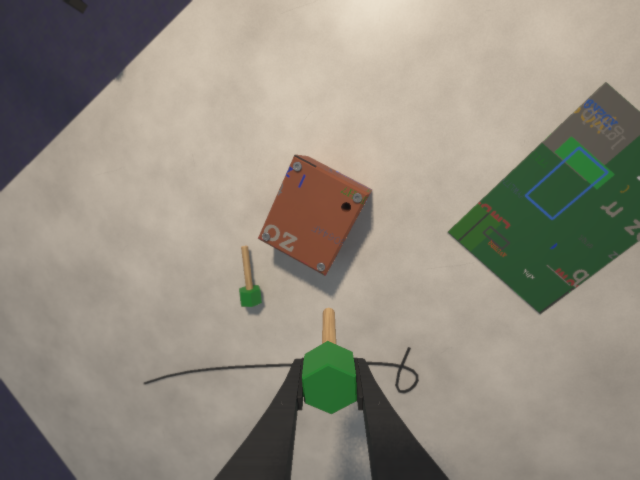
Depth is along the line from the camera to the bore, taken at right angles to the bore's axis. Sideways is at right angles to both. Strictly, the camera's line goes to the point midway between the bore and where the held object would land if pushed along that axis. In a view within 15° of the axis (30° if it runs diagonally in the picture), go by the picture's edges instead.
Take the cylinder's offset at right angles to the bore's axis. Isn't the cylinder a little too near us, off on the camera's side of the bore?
No
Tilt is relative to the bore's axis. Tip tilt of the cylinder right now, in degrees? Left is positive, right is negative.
+11°
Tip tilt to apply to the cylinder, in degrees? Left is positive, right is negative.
-11°
